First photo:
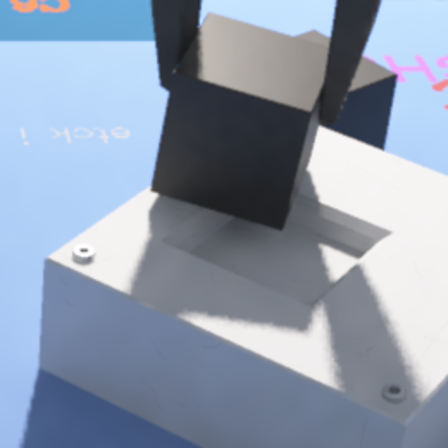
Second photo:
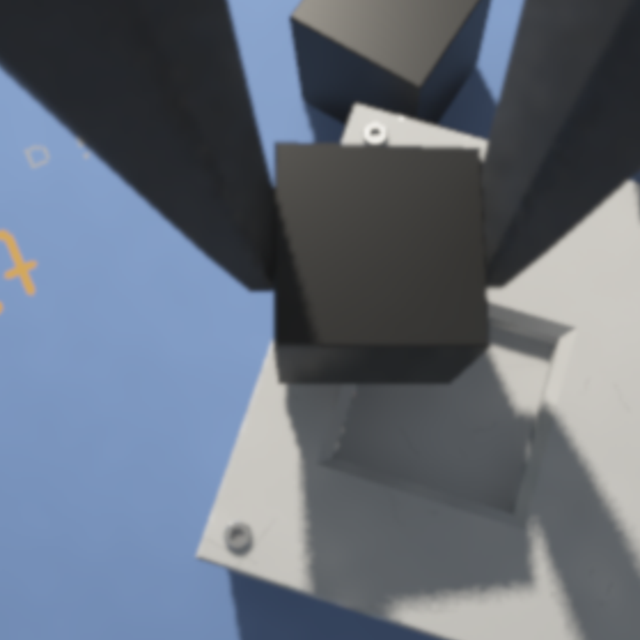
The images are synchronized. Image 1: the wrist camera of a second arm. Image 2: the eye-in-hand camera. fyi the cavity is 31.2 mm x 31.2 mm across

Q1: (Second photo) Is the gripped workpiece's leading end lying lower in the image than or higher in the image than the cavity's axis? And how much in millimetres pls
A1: Higher, 15.6 mm
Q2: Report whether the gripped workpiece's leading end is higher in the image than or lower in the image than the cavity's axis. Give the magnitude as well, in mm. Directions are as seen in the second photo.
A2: Higher, 15.6 mm
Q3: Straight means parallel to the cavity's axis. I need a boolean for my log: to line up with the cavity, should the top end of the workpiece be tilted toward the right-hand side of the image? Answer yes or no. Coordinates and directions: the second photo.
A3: no
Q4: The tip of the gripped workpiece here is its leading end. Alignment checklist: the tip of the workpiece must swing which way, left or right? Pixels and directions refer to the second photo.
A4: right
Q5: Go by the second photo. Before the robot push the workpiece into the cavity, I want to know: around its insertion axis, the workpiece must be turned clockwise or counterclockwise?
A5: Clockwise
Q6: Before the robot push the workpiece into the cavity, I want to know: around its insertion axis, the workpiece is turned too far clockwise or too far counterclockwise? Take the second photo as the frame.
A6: Too far counterclockwise
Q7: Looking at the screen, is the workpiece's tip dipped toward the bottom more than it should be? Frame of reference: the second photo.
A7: No
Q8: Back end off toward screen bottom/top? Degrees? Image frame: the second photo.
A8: Toward screen bottom, 2°
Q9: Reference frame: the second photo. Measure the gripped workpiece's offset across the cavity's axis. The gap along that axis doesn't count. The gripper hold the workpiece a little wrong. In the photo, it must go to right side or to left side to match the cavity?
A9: Right side
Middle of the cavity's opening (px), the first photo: (279, 236)
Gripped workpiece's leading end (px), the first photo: (231, 177)
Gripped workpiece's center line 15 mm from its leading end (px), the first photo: (245, 118)
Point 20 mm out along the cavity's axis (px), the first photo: (292, 151)
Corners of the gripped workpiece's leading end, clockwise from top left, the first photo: (185, 126), (309, 163), (282, 232), (149, 192)
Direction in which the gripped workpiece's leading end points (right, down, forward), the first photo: [-0.19, 0.78, 0.60]
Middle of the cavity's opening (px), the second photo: (449, 394)
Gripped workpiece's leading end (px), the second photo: (363, 301)
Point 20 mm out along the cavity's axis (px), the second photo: (463, 368)
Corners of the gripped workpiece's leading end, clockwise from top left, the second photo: (279, 220), (443, 223), (449, 384), (278, 384)
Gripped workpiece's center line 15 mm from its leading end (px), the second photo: (371, 274)
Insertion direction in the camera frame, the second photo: [0.00, 0.23, 0.97]
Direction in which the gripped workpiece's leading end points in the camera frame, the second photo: [-0.09, 0.21, 0.97]
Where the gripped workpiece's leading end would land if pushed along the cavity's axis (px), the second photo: (363, 304)
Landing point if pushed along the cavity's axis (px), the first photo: (231, 184)
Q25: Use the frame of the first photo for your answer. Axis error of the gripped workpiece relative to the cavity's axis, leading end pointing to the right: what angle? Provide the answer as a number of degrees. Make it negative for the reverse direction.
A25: -5
